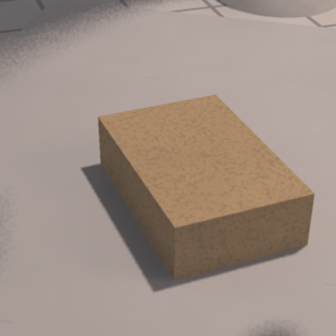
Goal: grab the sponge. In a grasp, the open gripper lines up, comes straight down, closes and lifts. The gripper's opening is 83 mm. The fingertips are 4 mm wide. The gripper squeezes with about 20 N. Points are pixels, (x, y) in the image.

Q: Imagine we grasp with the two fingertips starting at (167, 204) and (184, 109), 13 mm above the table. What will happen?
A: A finger hits the sponge on the way in.
